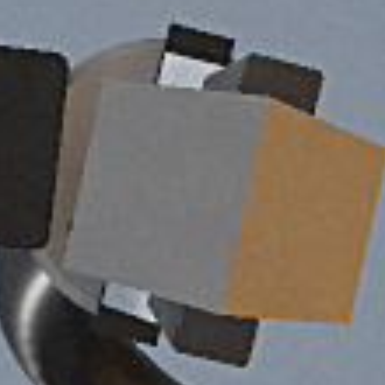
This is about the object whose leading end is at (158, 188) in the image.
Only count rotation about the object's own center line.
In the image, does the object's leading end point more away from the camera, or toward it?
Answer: toward
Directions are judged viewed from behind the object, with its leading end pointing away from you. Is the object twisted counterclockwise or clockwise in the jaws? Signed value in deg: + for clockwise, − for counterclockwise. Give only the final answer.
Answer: 3
